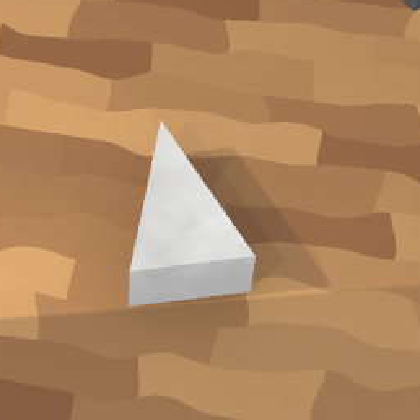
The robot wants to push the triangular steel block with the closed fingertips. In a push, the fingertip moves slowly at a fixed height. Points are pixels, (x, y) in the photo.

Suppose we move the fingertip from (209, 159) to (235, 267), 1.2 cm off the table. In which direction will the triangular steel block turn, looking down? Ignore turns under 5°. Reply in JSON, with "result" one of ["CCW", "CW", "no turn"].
{"result": "CW"}

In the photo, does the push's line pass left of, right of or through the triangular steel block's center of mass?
Right of it

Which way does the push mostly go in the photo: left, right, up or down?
down
